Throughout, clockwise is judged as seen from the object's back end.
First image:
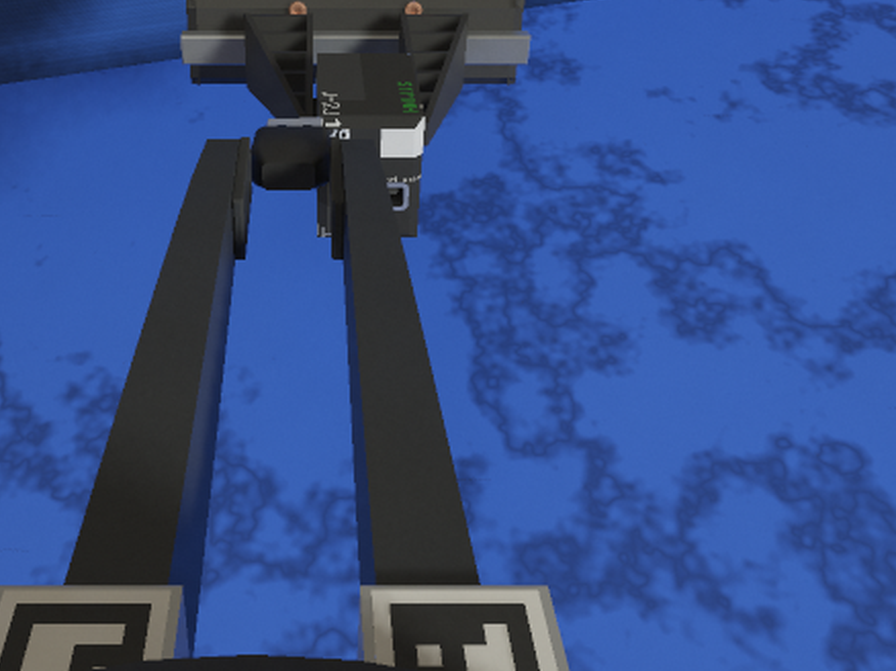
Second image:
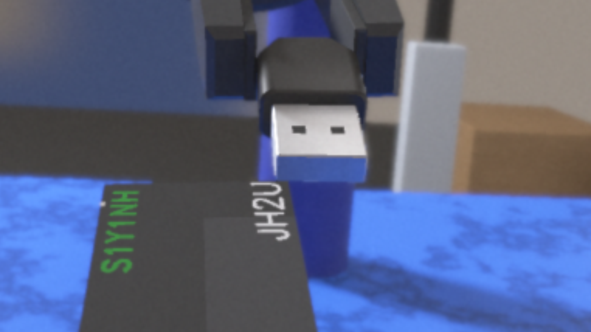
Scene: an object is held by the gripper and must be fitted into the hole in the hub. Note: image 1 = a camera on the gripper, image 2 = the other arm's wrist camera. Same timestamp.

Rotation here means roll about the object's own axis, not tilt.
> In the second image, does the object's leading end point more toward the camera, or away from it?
Toward

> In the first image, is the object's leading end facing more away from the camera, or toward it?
Away
